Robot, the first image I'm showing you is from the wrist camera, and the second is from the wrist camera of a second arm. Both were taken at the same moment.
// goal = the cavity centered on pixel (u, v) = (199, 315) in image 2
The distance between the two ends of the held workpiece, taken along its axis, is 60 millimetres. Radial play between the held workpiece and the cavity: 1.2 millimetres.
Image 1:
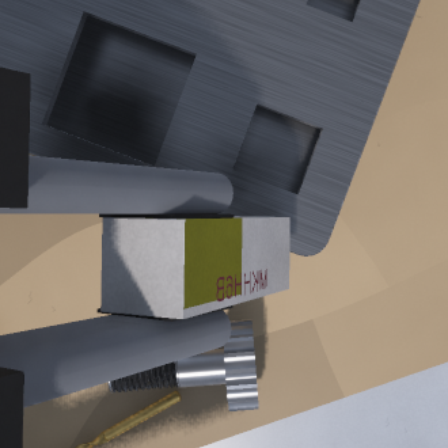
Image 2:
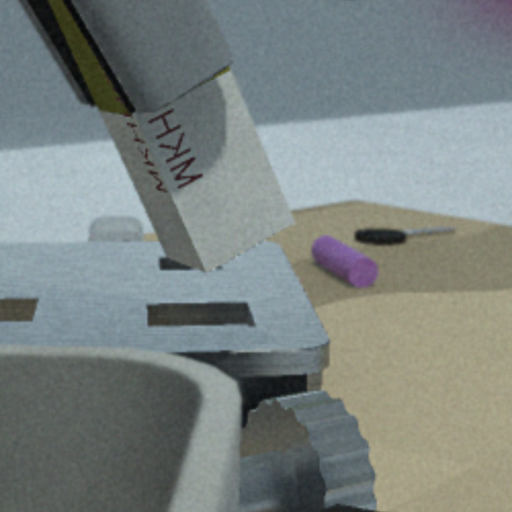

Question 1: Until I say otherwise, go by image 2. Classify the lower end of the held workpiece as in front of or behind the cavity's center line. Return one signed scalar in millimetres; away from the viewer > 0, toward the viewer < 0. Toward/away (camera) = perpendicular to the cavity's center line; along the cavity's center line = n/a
-29.9

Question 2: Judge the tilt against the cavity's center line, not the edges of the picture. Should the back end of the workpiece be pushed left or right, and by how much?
Right, 23°

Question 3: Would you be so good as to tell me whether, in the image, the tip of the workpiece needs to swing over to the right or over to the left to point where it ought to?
It needs to swing 23° over to the left.

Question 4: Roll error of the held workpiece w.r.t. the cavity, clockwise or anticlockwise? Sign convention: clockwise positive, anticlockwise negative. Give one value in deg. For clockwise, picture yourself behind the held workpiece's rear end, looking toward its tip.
-20

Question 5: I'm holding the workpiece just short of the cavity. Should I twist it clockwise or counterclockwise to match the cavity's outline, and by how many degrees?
Clockwise, 20 degrees.

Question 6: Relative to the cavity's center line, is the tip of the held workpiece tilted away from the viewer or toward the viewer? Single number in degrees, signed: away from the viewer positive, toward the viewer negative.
8

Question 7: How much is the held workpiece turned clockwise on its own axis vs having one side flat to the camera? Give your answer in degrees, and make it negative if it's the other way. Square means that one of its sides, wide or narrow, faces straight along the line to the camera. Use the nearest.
-18

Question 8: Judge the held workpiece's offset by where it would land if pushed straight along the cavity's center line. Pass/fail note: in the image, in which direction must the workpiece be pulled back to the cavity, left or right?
Left

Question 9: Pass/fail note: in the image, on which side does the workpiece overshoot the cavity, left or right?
Right

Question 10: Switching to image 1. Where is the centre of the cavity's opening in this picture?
x=277, y=149

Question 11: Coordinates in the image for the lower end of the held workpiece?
x=257, y=251

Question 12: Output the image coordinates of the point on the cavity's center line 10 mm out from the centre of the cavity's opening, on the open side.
x=279, y=147

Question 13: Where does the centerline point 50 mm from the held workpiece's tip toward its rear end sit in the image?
x=165, y=263

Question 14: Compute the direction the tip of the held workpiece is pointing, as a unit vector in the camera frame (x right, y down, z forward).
[0.41, 0.03, 0.91]

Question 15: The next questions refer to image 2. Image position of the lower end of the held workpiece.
x=230, y=240

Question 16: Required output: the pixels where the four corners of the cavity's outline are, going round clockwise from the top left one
x=146, y=303, x=247, y=301, x=256, y=326, x=147, y=329

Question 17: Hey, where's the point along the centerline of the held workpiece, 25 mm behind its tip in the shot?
x=178, y=124

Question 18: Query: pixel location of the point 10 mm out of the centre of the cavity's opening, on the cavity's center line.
x=200, y=269

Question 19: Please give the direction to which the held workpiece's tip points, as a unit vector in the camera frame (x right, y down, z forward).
[0.33, 0.90, 0.30]

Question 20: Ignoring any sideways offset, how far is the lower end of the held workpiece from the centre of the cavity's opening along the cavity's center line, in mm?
22.2 mm

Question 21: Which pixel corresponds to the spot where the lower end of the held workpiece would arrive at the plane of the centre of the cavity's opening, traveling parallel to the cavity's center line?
x=228, y=353

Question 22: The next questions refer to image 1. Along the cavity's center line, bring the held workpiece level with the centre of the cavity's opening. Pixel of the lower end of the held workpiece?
x=255, y=244

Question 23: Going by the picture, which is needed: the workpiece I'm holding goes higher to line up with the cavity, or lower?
higher

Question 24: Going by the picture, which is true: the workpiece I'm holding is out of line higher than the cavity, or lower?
lower
